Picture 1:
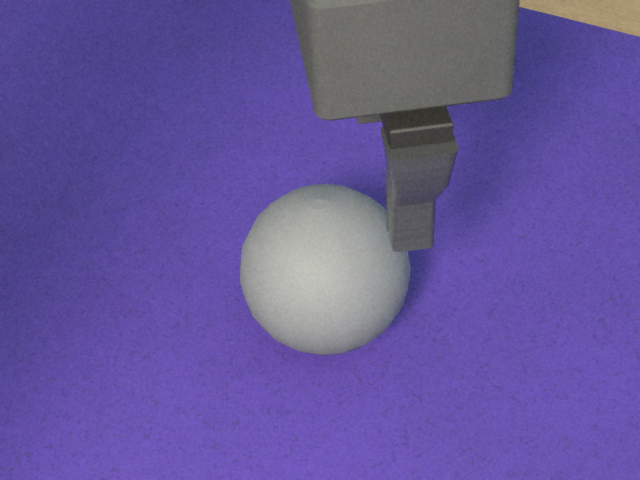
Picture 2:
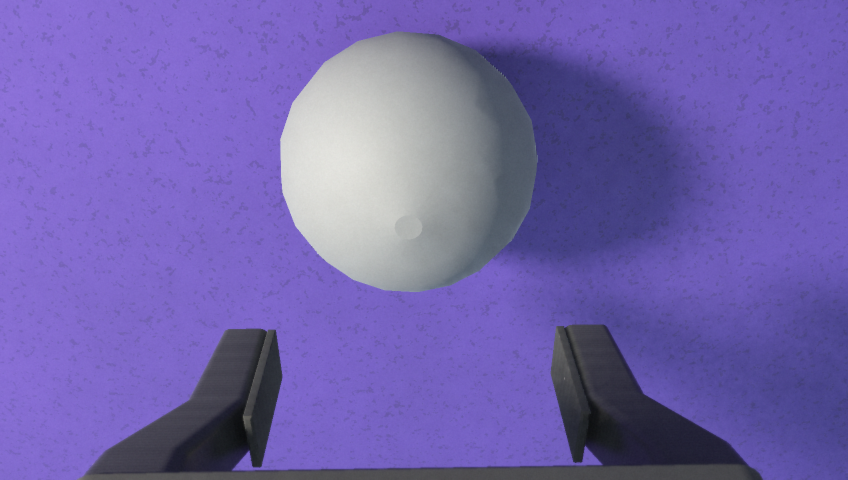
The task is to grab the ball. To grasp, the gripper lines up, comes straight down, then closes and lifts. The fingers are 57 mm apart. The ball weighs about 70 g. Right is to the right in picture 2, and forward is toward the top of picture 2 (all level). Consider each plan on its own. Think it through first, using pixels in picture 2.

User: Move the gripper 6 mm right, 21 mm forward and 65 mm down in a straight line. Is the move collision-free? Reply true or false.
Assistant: Path of the gripper's tip: (416, 351) to (437, 136)
Height above the table: 69 mm to 5 mm
After 27 mm, a finger hits the ball at (301, 231).
Answer: false

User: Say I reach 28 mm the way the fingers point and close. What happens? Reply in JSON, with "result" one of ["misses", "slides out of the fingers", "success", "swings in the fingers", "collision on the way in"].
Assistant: Open fingertips: (298, 277) and (532, 275)
Their height above the table: 41 mm
Way in: clear.
The fingers overlap it by 13 mm from their tips.
They meet a corner or a slope.
That's too steep for friction to hold.
Answer: {"result": "slides out of the fingers"}
